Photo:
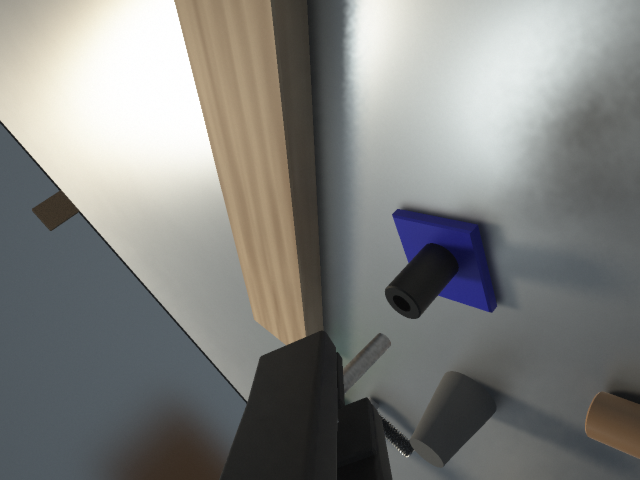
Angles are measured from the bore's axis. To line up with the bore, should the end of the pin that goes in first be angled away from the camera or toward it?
toward
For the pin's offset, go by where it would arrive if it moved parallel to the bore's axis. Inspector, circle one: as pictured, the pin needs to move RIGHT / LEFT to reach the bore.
Left
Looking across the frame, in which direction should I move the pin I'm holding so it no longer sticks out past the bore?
To the left.
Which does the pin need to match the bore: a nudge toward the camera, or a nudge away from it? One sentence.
It needs a nudge away from the camera.
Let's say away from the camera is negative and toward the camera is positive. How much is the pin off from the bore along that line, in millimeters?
+3 mm
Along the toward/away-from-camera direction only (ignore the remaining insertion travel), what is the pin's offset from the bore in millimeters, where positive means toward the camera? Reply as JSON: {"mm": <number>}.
{"mm": 3}
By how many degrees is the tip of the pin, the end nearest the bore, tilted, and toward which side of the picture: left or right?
3° to the right
